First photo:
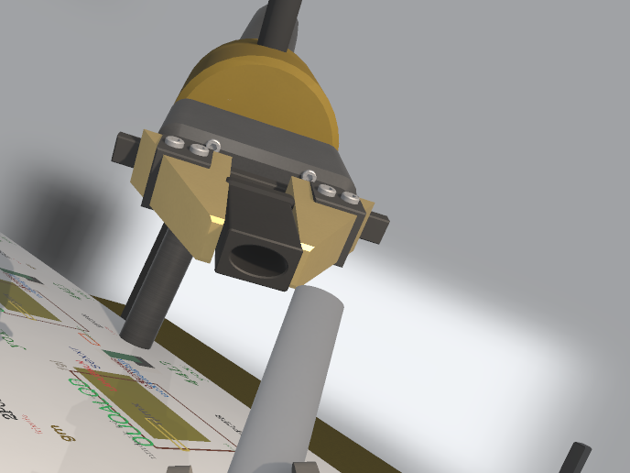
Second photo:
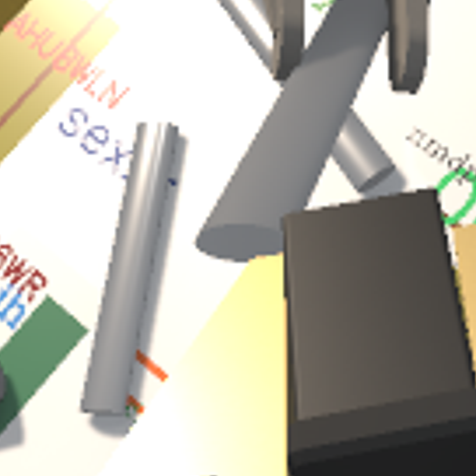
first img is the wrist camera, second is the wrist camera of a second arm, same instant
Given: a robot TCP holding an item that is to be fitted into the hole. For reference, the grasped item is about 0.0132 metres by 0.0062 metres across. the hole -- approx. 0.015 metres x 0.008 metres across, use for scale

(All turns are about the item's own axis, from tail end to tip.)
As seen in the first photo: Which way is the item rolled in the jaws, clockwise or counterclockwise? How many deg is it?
18 deg clockwise
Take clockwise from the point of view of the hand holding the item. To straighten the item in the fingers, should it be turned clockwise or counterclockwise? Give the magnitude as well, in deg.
18 deg counterclockwise
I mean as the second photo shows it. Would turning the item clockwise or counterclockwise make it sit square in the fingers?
Clockwise
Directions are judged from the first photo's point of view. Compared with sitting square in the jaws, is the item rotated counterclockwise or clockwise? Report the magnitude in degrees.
18 deg clockwise
